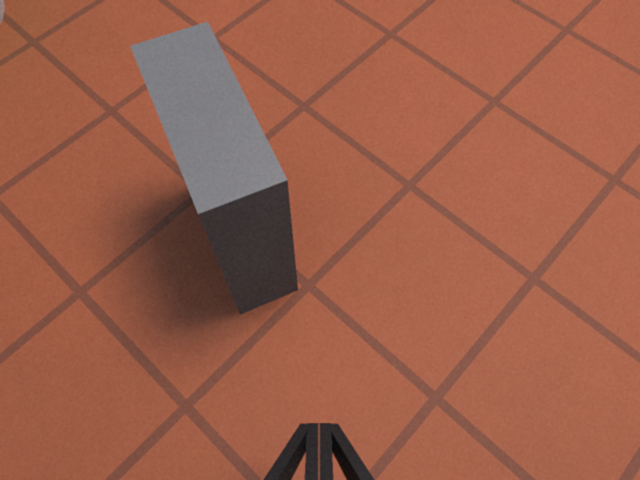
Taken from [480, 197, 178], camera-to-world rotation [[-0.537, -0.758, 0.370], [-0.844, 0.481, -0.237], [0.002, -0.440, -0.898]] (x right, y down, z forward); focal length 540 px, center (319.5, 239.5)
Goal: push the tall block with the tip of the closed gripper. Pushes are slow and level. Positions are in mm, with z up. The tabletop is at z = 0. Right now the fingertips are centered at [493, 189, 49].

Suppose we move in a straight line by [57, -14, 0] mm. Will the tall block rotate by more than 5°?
No
